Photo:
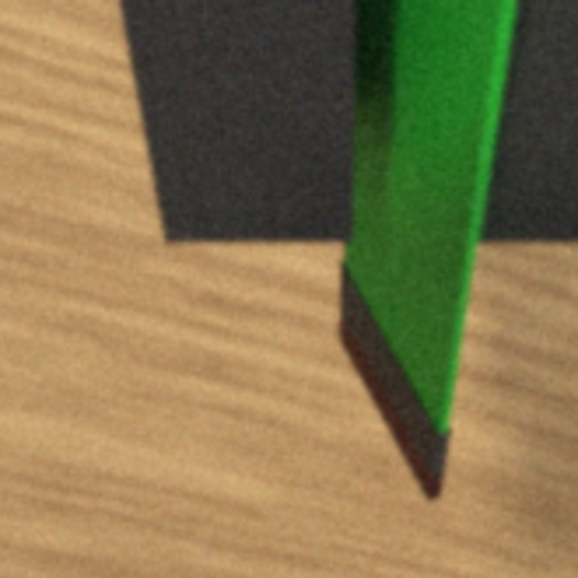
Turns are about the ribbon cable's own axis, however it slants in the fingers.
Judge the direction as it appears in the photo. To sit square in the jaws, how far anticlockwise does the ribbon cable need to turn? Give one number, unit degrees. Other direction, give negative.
-26

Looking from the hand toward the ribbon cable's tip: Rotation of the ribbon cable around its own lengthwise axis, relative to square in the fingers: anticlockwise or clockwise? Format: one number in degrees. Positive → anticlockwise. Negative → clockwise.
26

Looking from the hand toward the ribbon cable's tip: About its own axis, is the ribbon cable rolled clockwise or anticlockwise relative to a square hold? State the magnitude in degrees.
Anticlockwise, 26°
